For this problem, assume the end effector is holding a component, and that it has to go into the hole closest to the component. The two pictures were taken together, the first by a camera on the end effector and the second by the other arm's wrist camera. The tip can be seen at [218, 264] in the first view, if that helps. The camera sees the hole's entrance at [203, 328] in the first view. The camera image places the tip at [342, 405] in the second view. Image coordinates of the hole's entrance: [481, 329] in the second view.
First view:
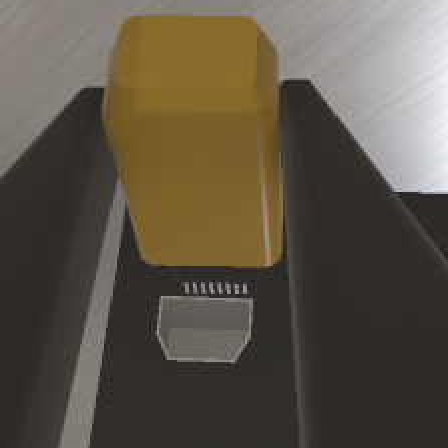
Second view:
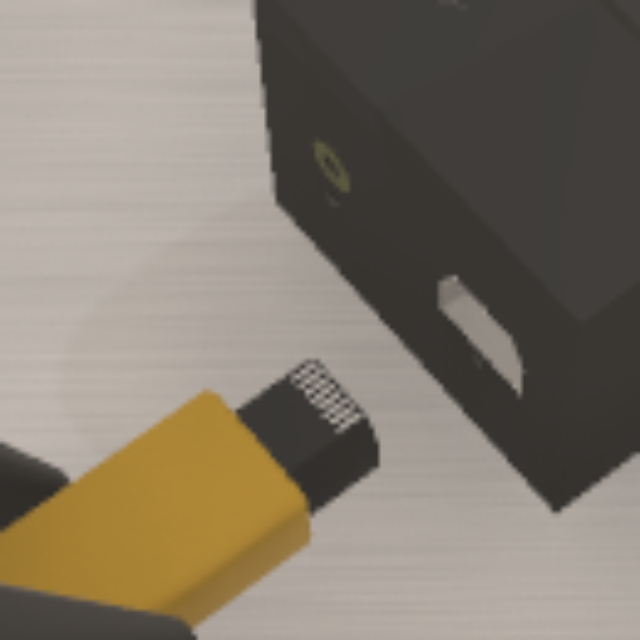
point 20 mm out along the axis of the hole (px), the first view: [194, 275]
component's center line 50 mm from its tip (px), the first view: [189, 71]
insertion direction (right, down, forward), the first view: [0.02, 0.60, 0.80]
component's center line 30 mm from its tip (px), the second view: [142, 549]
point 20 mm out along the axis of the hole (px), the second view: [352, 421]
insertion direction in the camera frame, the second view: [0.79, -0.55, 0.28]
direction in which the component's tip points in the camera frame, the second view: [0.78, -0.56, 0.28]
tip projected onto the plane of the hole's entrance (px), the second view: [463, 319]
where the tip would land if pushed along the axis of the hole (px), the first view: [225, 315]
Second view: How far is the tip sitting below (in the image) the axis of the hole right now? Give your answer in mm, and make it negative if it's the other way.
-2.3
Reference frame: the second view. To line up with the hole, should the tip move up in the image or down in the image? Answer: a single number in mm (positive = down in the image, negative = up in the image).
2.3
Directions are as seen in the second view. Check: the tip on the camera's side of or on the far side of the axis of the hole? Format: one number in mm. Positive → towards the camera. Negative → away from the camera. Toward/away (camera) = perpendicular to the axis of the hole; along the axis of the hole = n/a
-3.6
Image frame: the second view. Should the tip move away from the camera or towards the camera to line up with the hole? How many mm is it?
towards, 3.6 mm
